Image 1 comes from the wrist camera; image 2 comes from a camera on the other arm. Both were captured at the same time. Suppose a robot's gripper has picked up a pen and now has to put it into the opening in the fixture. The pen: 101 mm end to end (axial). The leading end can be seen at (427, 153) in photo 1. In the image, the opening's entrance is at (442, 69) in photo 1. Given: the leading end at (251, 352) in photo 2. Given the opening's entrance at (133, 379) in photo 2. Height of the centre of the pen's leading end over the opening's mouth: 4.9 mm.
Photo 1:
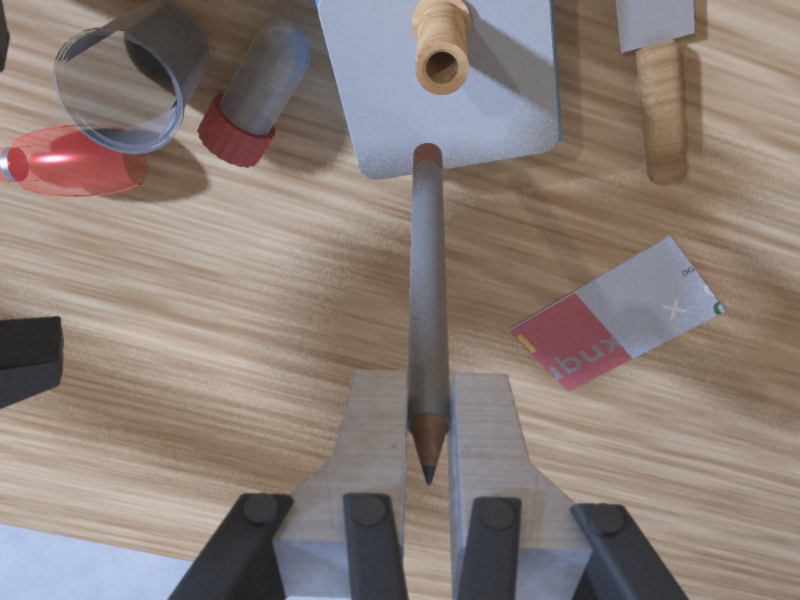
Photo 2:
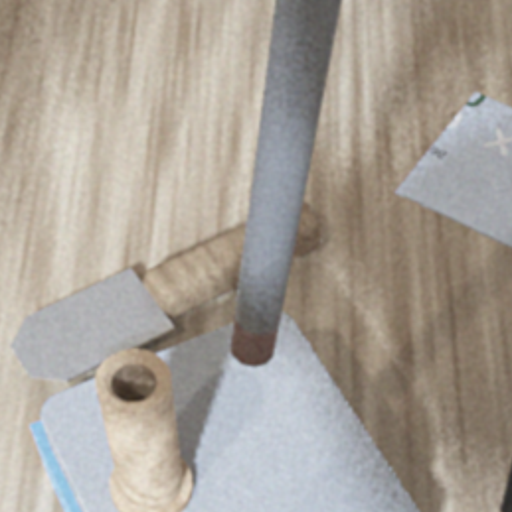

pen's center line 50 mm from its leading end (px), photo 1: (428, 275)
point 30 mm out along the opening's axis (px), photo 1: (442, 115)
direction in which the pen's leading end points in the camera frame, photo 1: [0.03, -0.69, 0.73]
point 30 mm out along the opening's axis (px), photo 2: (114, 269)
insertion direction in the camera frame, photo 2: [-0.01, 0.46, 0.89]
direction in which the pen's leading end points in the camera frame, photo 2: [-0.10, 0.50, 0.86]
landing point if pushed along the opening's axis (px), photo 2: (251, 368)
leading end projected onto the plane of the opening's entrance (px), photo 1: (427, 145)
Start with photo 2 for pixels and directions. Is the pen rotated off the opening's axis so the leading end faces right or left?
left
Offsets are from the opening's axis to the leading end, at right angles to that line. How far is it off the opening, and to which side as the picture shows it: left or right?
22 mm to the right
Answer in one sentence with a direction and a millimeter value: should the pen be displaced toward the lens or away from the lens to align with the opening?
It should be displaced 1 mm toward the lens.
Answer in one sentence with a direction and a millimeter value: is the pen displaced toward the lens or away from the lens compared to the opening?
It is displaced 1 mm away from the lens.
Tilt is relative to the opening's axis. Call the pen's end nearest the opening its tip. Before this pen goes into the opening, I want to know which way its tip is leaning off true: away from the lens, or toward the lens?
Toward the lens
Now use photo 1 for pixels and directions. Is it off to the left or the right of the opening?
left
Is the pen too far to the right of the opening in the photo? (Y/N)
N
